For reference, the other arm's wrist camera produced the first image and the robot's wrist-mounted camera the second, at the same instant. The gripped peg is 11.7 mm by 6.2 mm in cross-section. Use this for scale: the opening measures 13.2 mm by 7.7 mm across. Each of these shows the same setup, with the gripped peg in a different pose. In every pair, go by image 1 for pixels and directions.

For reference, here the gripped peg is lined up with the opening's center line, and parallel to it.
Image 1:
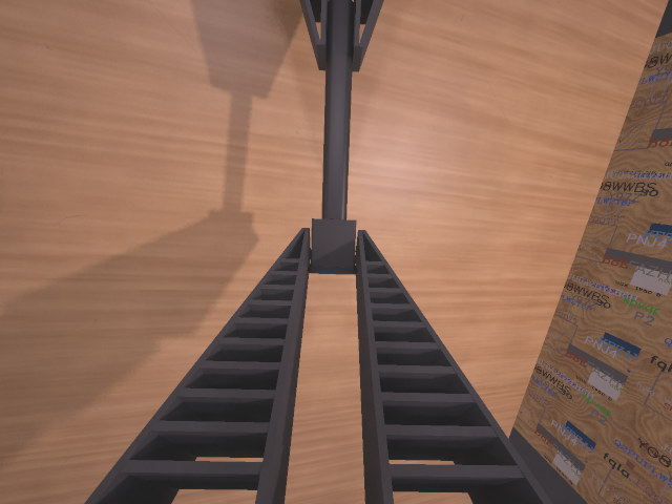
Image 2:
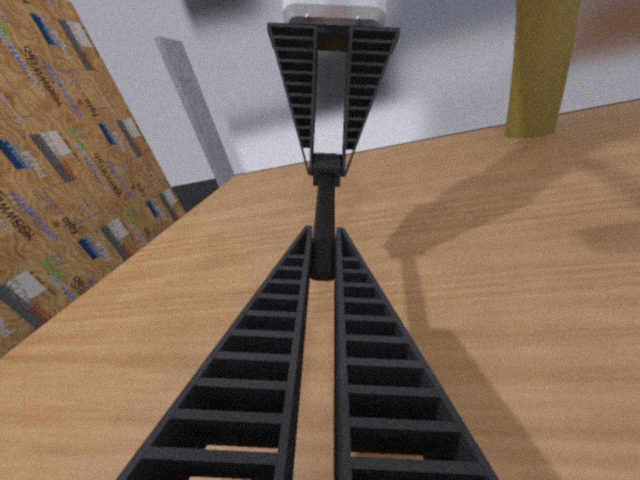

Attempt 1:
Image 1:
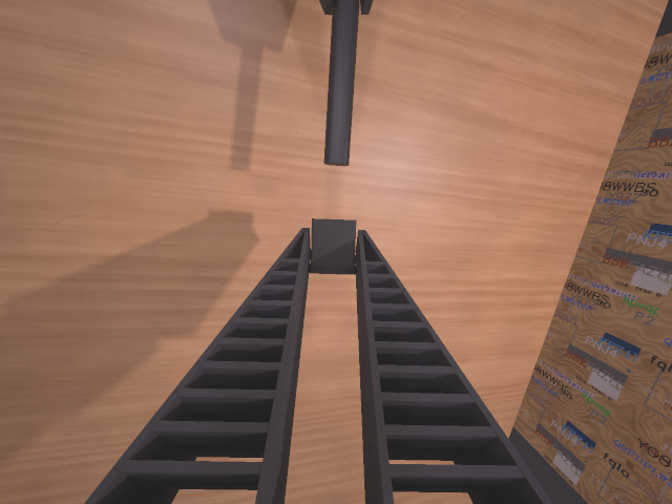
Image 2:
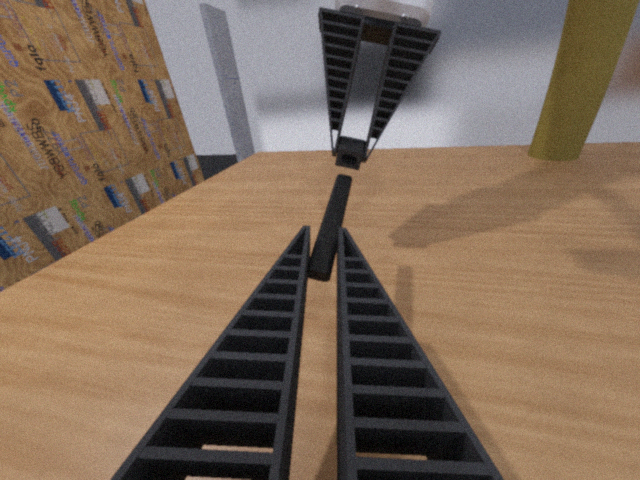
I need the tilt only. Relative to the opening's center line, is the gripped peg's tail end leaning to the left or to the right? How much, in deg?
right, 2 degrees
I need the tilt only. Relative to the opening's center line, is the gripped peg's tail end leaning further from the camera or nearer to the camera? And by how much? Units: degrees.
nearer, 1 degree
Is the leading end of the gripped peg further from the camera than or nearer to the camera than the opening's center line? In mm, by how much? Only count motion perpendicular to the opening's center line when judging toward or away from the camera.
further, 2.6 mm

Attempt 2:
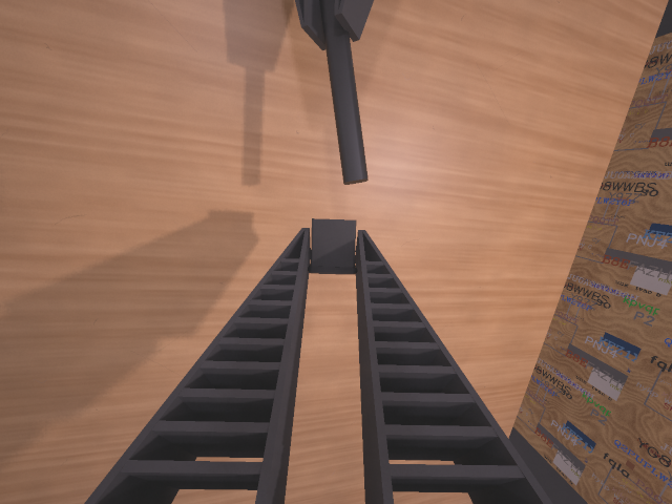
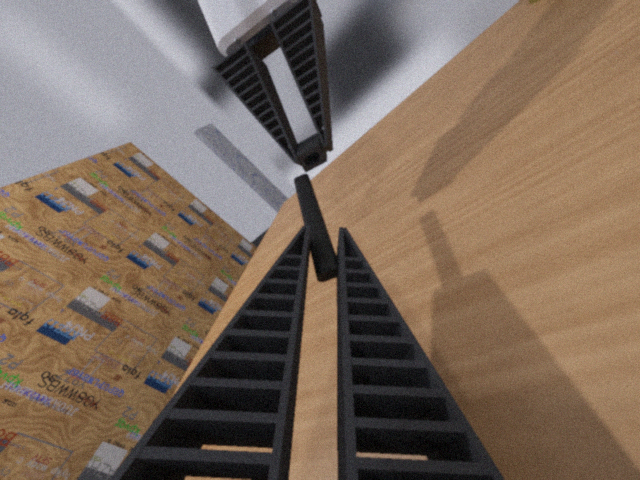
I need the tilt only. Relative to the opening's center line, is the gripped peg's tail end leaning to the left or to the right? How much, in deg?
left, 10 degrees
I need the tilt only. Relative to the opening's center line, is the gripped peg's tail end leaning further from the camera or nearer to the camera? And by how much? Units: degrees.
further, 5 degrees
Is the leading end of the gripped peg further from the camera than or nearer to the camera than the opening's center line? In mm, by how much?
further, 2.8 mm

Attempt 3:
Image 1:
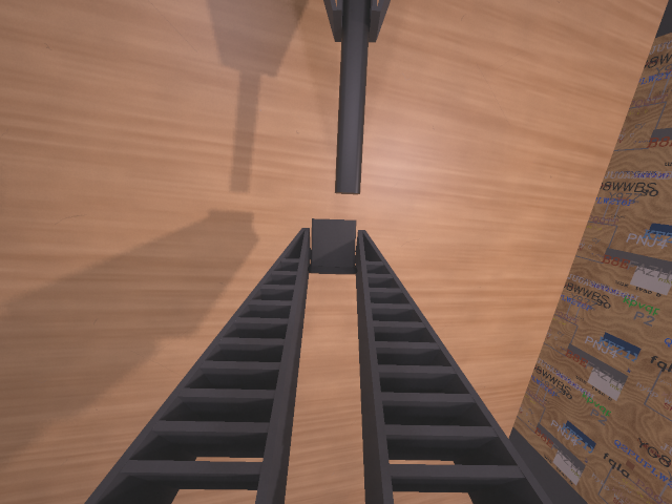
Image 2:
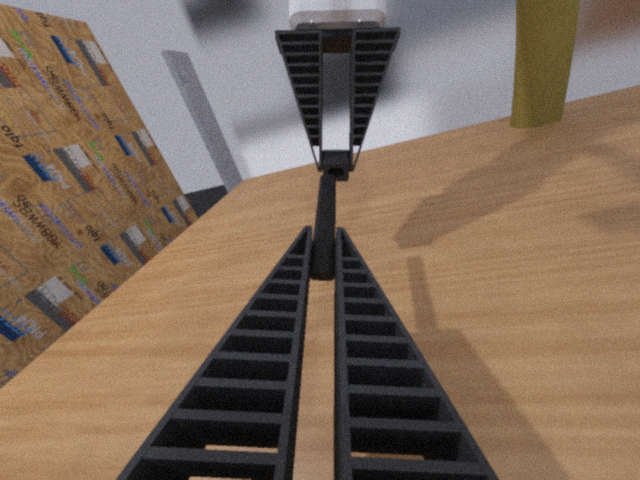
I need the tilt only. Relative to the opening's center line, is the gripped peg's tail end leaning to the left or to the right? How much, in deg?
right, 1 degree
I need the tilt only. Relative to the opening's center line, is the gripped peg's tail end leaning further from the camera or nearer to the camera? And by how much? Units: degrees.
0 degrees
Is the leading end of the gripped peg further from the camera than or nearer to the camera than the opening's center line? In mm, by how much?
nearer, 1.5 mm

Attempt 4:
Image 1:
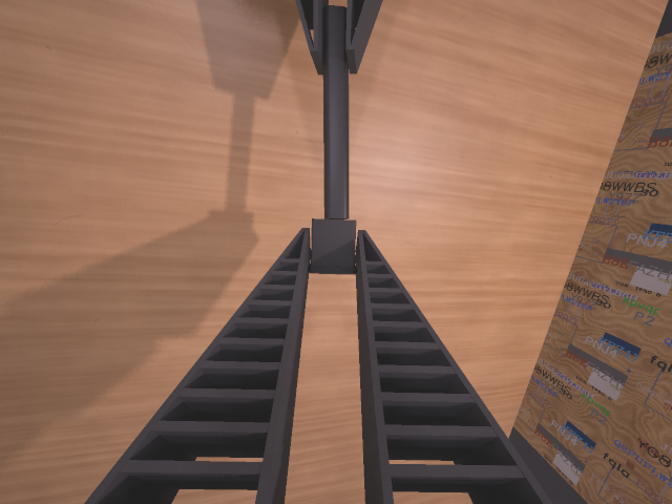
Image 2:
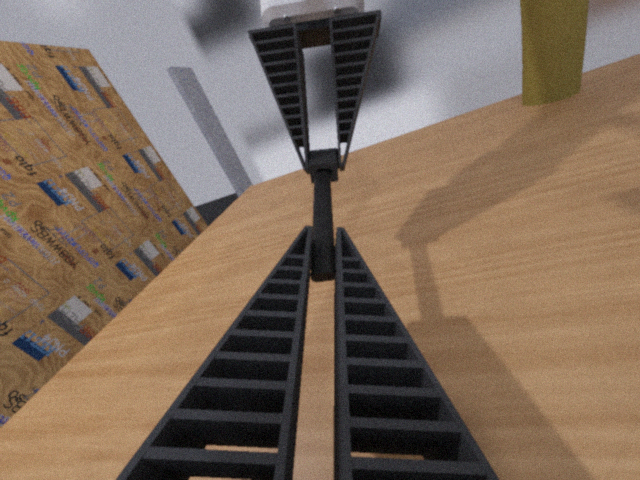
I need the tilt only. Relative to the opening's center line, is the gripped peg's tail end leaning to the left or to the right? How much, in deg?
left, 2 degrees
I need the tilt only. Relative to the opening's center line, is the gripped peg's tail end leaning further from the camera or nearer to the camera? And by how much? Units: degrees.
further, 2 degrees
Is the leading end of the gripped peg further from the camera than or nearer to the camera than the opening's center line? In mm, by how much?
further, 1.2 mm
